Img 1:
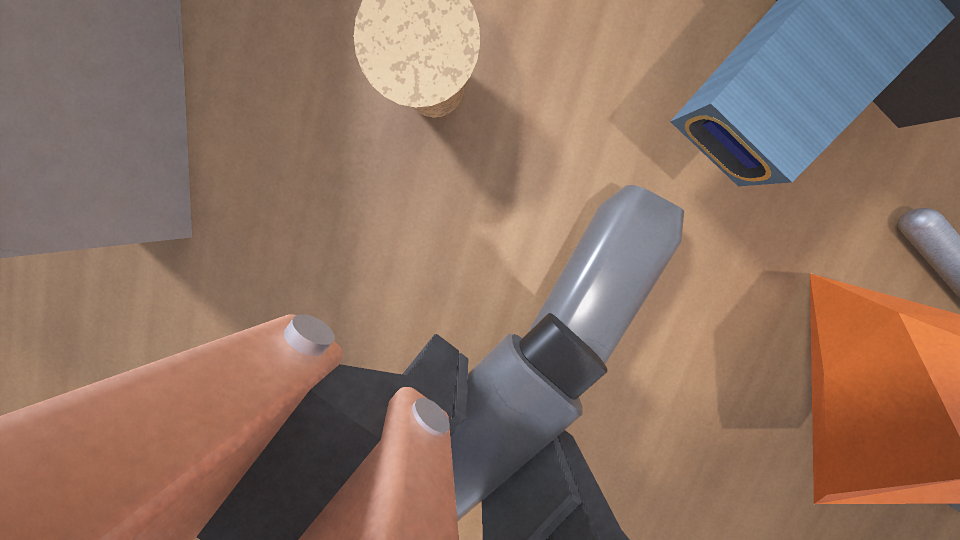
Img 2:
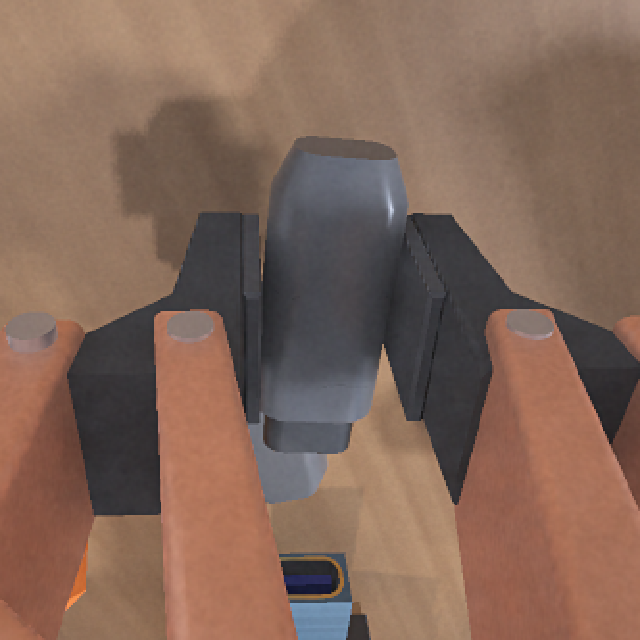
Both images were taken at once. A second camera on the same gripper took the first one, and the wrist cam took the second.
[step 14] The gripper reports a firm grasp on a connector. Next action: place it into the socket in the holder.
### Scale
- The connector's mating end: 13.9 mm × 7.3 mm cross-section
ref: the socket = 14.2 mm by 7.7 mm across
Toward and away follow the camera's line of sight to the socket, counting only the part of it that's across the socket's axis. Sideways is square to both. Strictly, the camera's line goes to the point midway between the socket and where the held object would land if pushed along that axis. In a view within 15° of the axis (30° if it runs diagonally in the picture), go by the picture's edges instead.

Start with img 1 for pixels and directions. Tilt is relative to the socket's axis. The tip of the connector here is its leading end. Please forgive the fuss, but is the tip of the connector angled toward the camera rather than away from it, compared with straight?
Yes

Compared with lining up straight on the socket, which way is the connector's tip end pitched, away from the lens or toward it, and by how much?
Toward the lens, 2°

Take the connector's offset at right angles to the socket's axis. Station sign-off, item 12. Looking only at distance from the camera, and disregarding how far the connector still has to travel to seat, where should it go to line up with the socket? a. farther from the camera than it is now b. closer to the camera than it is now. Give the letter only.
a

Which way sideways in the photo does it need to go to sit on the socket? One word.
left

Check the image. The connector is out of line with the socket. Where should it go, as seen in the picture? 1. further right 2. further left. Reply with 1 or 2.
2

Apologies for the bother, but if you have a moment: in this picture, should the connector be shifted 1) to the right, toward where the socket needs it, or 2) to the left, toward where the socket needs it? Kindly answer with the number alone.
2

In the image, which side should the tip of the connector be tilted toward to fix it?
Left

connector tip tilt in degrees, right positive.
4
